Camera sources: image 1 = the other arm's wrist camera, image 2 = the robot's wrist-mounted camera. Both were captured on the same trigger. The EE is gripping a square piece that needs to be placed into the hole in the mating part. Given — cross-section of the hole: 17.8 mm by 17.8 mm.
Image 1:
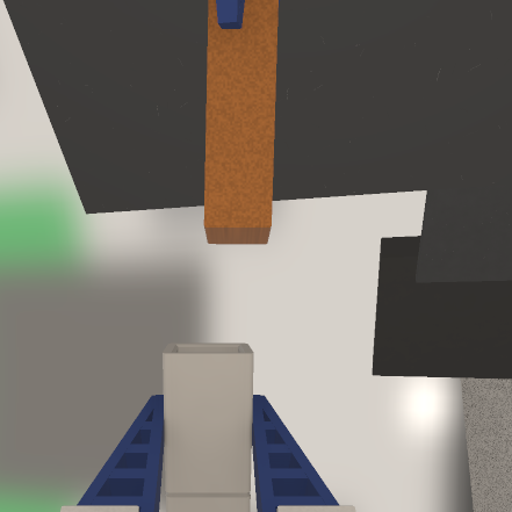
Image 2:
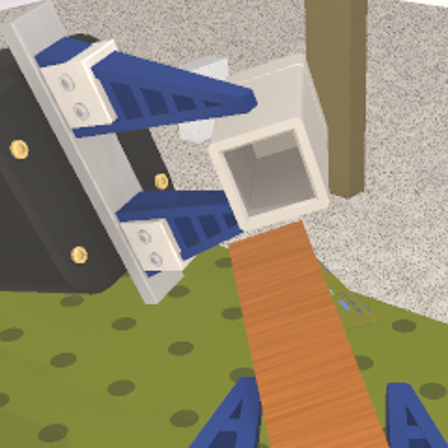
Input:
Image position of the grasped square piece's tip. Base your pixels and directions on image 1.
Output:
(237, 236)
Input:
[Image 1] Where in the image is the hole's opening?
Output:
(208, 347)
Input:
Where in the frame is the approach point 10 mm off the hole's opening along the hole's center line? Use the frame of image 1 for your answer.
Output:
(208, 311)
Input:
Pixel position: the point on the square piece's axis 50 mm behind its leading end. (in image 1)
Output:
(242, 38)
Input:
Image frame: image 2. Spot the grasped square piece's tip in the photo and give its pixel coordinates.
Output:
(275, 264)
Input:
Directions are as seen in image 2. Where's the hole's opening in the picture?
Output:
(269, 176)
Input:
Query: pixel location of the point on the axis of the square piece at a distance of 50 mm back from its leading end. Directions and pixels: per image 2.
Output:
(314, 393)
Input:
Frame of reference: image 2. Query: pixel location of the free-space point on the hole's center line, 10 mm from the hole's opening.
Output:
(268, 194)
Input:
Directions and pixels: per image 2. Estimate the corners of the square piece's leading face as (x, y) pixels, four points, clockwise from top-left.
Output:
(230, 244), (300, 221), (318, 283), (252, 304)
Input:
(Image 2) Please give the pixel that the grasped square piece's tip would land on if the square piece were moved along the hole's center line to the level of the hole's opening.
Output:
(280, 205)
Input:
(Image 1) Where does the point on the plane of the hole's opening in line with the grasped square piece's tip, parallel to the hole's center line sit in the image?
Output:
(235, 347)
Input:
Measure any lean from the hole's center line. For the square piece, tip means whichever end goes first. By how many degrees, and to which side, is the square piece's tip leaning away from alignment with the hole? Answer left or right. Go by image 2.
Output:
10 degrees, left
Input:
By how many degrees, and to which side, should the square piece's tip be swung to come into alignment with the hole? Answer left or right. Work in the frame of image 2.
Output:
10 degrees, right
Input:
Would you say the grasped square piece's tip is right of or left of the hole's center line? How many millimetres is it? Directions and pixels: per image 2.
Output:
right, 3.2 mm
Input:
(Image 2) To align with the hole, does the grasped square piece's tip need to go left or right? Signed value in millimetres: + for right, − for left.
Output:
-3.2
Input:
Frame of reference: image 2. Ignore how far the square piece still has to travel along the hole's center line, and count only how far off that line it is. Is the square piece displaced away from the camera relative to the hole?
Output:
Yes
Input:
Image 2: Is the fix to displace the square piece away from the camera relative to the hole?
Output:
No
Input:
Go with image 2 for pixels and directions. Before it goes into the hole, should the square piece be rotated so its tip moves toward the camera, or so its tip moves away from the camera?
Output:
It should be rotated so its tip moves toward the camera.
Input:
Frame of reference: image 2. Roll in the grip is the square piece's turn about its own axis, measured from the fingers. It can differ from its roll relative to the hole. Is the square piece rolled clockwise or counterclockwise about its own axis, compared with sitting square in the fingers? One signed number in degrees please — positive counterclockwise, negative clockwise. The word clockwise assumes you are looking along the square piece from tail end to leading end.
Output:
+16
